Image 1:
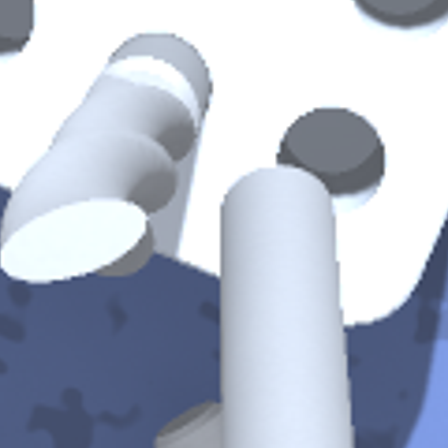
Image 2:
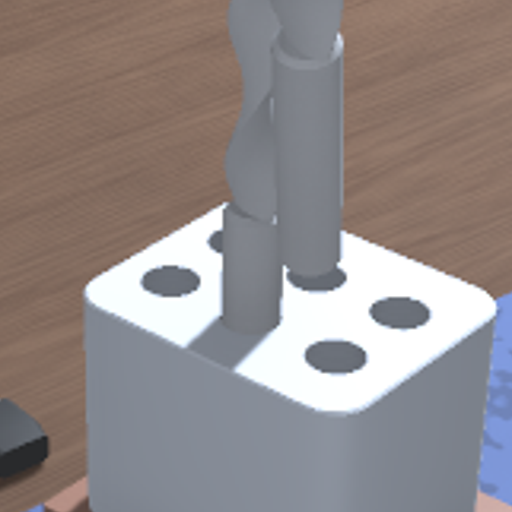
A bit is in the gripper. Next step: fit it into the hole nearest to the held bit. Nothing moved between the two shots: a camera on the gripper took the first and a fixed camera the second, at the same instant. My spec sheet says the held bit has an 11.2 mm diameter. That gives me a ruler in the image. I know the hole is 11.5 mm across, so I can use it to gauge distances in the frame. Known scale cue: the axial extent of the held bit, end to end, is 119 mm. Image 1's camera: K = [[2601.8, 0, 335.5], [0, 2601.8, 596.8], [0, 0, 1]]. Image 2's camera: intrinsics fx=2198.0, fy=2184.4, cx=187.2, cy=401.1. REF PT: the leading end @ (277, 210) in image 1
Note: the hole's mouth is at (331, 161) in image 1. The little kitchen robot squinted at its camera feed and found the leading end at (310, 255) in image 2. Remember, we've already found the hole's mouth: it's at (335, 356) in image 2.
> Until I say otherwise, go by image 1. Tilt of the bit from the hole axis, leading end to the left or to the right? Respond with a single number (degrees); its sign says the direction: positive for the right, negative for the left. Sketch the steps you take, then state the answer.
Leading end at (277, 210)
30 mm back along its center line: (284, 380)
If it were straight, that would be at (268, 269)
The difference has a component of 14.4 px to the right
At about 11.45 px/mm, that's 14.4 / 11.45 = 1.3 mm
Its back end leans asin(1.3 / 30) = 2° that way, so its leading end points to the left
So: -2
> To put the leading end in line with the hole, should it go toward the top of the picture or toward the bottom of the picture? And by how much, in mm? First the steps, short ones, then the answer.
Leading end at (277, 210), hole at (331, 161)
Gap along the axis ≈ 21.3 mm
Pushed straight in, it lands at (281, 176)
Its miss has a component of 15.0 px toward the bottom of the picture
Scale that way ≈ 9.54 px/mm
Offset = 15.0 / 9.54 = 1.6 mm
So: 1.6 mm up
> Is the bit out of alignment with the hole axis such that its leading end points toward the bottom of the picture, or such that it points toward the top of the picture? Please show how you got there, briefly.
Leading end at (277, 210)
30 mm back along its center line: (284, 380)
If it were straight, that would be at (268, 269)
The difference has a component of 115.9 px toward the bottom of the picture
At about 11.26 px/mm, that's 115.9 / 11.26 = 10.3 mm
Its back end leans asin(10.3 / 30) = 20° that way, so its leading end points toward the top of the picture
So: up
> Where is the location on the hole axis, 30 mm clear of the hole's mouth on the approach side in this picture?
(330, 209)
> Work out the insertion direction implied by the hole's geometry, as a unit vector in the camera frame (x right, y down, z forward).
[0.00, -0.31, 0.95]
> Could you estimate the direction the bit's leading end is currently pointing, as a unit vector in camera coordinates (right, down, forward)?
[-0.04, -0.62, 0.79]
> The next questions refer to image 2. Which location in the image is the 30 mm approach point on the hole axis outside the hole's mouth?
(343, 212)
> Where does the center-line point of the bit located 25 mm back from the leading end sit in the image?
(308, 160)
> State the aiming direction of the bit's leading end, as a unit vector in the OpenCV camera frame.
[0.06, 0.58, 0.81]
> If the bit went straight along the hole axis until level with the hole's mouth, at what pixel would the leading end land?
(305, 356)
